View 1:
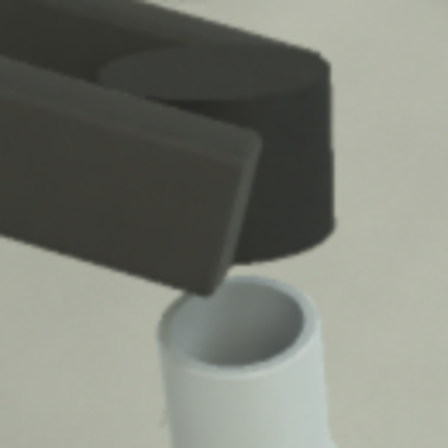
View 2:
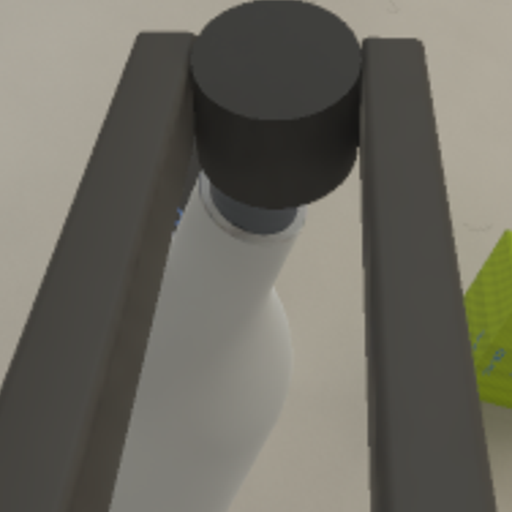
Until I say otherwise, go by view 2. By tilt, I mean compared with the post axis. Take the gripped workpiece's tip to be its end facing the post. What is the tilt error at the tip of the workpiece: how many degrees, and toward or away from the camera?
7° away from the camera
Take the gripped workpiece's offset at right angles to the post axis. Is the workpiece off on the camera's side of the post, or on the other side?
the camera's side
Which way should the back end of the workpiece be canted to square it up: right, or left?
It should be canted right.
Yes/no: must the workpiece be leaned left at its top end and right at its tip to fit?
no
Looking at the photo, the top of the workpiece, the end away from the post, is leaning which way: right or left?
left
